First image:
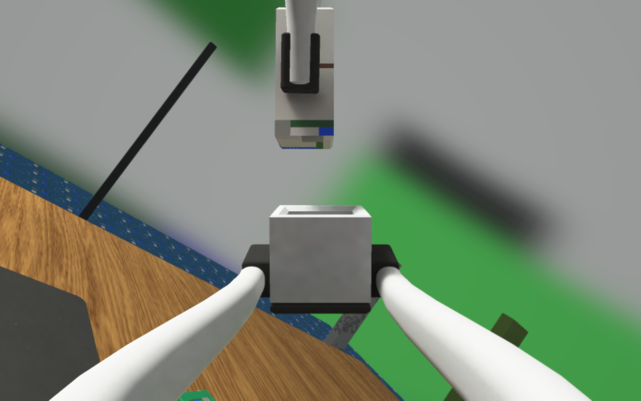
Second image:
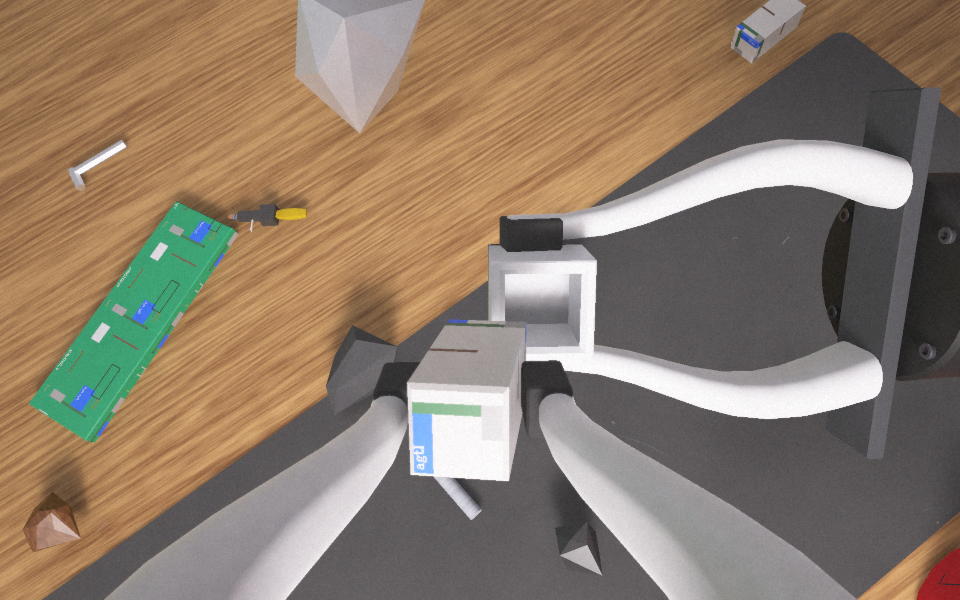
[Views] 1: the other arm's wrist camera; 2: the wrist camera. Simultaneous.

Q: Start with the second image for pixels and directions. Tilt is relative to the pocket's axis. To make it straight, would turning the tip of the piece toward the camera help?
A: Yes
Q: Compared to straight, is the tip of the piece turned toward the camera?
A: No
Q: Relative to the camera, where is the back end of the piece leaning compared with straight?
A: Toward the camera
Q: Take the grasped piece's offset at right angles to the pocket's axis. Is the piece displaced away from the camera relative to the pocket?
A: Yes
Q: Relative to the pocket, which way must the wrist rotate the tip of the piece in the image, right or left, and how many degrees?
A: Left, 9 degrees
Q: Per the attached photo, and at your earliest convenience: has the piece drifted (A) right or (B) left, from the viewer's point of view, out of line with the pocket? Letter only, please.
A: B
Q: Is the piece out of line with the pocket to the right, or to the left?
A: left
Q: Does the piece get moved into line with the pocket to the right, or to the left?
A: right
